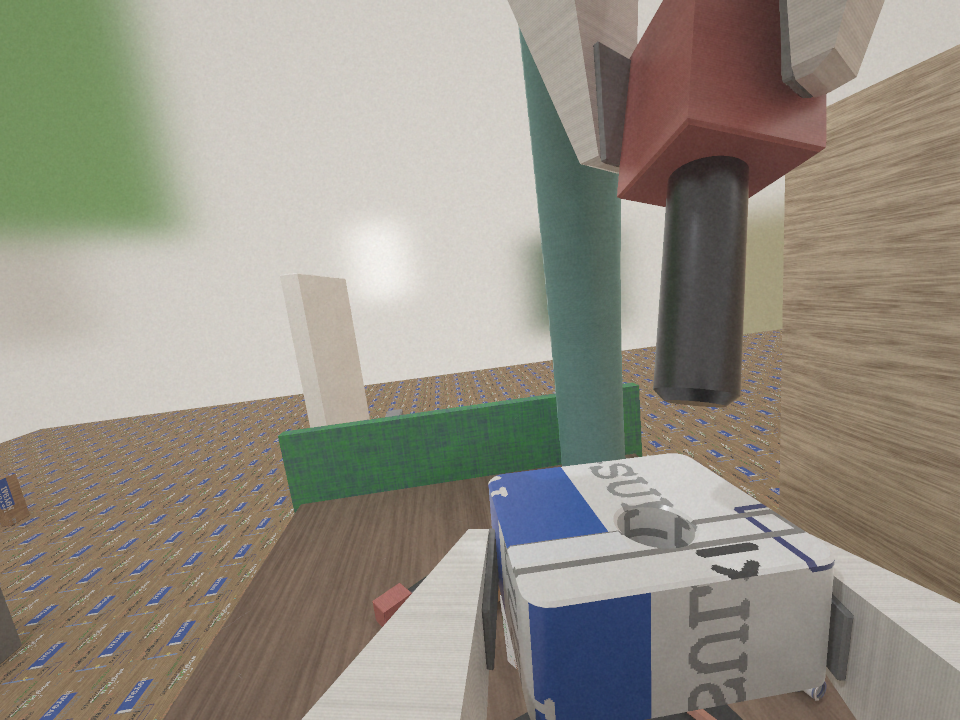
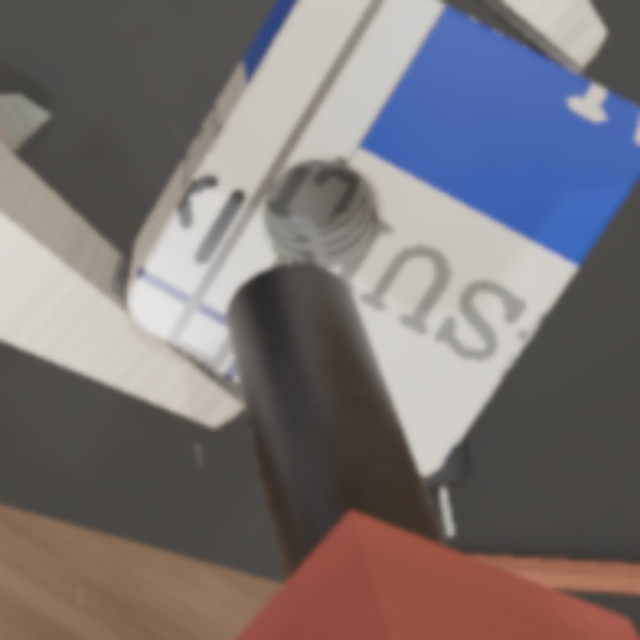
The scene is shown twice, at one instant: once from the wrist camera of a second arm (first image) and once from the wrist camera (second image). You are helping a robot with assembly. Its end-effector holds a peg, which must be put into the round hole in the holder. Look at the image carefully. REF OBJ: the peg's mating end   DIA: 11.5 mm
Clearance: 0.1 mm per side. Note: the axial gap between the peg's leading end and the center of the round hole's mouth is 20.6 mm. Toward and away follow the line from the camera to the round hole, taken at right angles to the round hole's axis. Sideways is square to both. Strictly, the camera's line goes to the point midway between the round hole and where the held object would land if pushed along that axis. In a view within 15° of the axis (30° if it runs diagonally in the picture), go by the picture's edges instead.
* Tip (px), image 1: [694, 403]
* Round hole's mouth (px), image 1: [654, 523]
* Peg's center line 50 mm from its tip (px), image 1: [710, 103]
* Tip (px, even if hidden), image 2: [287, 303]
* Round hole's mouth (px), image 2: [321, 215]
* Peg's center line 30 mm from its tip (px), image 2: [369, 576]
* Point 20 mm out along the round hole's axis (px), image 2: [341, 273]
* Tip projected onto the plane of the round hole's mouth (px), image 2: [274, 239]
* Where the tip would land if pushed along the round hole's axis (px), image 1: [692, 529]
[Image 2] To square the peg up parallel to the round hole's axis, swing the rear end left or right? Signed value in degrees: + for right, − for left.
-2
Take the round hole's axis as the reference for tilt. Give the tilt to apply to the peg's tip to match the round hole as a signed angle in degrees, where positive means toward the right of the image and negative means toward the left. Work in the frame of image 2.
+2°
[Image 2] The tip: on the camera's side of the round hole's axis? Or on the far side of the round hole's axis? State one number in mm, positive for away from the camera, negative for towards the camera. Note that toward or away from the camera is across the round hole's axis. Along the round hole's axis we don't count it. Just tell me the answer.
+1
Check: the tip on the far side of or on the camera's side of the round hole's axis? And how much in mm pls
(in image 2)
Far side, 1 mm
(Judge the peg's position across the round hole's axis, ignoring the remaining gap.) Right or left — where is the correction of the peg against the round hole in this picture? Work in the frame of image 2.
Right
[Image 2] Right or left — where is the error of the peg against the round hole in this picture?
Left
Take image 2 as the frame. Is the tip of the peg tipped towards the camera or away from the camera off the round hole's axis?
Towards
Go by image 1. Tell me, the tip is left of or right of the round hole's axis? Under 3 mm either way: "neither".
Right
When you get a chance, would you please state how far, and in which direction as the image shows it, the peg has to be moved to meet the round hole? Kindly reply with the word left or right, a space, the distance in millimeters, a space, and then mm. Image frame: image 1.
left 5 mm
